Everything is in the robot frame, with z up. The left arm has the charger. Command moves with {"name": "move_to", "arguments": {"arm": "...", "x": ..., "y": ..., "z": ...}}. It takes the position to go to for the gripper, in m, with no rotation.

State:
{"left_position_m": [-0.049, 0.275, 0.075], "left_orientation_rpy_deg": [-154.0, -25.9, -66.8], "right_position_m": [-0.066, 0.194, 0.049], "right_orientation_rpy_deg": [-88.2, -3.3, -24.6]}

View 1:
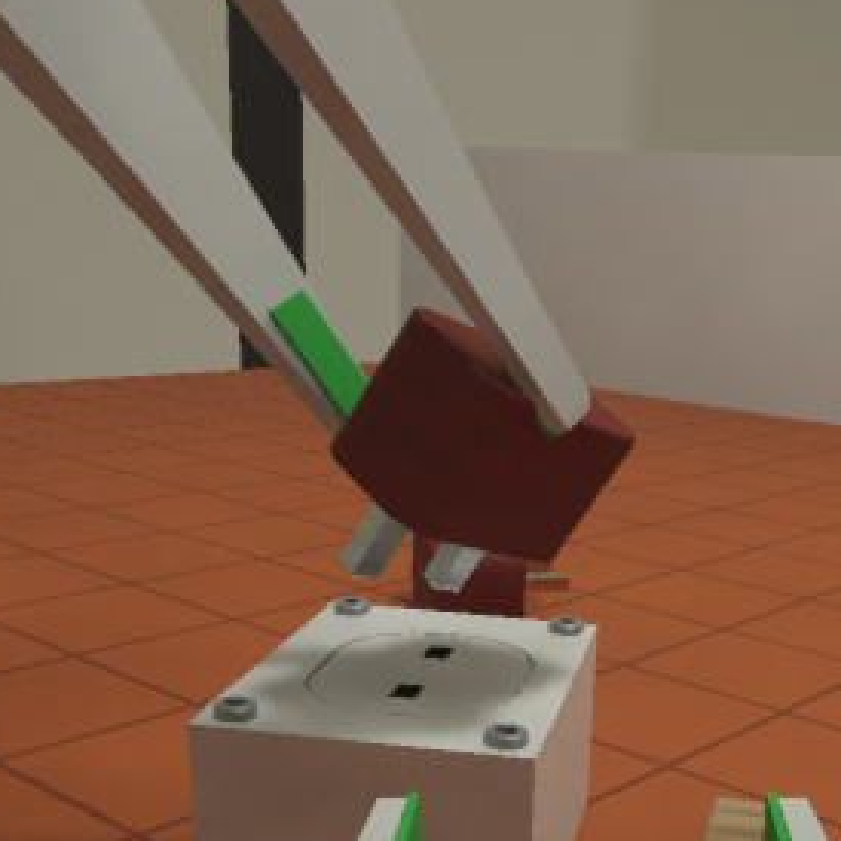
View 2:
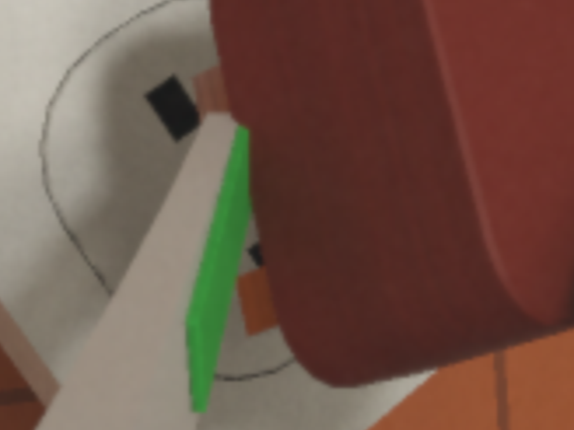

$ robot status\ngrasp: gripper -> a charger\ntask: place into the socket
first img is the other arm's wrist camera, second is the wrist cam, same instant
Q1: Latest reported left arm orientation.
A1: [-154.0, -25.9, -66.8]
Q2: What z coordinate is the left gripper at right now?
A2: 0.075 m
